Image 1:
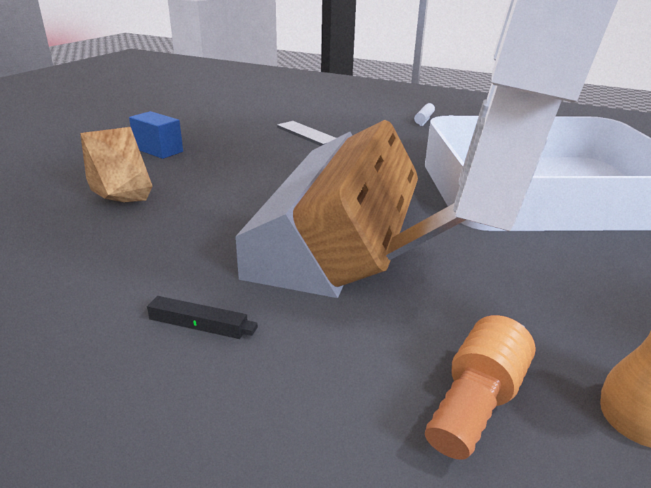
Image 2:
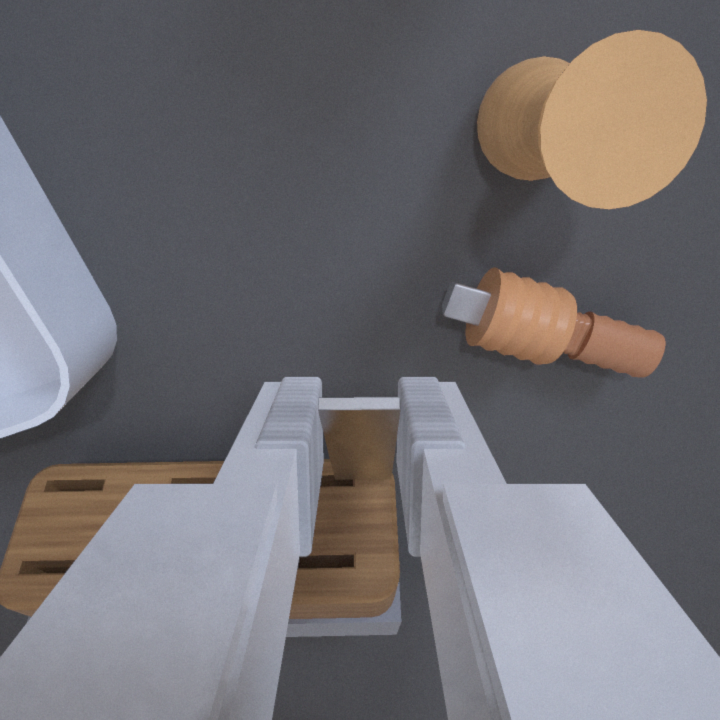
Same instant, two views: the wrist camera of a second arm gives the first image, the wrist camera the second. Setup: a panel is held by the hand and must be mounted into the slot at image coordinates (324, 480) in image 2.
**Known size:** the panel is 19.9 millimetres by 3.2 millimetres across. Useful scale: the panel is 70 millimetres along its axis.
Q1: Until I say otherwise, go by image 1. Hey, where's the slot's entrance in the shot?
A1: [388, 238]
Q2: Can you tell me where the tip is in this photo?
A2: [390, 248]
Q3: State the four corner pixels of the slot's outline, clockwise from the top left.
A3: [389, 226], [393, 232], [386, 250], [383, 244]
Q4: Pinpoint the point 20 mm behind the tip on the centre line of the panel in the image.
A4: [423, 230]
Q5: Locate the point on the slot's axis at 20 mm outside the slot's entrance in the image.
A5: [422, 225]
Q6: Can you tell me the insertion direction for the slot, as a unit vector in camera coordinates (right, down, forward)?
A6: [-0.83, 0.33, 0.46]
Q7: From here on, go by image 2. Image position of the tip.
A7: [363, 475]
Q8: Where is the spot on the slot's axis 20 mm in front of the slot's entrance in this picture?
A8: [320, 457]
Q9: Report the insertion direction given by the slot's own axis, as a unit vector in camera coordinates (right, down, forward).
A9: [0.00, 0.55, 0.83]
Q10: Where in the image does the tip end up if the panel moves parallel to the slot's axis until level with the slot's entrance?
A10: [363, 479]
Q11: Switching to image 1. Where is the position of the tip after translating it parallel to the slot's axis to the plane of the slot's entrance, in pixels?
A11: [383, 251]
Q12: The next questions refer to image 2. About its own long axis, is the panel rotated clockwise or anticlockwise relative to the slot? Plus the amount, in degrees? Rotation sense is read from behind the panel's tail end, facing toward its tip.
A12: 1 degree clockwise
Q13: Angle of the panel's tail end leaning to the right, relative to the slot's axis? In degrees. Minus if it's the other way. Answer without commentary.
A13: -2
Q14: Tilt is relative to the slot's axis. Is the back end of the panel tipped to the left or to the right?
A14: left
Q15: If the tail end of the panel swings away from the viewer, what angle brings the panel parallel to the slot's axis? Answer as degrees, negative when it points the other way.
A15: 8
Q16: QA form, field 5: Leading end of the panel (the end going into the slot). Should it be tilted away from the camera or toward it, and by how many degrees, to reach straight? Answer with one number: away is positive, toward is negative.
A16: -8°
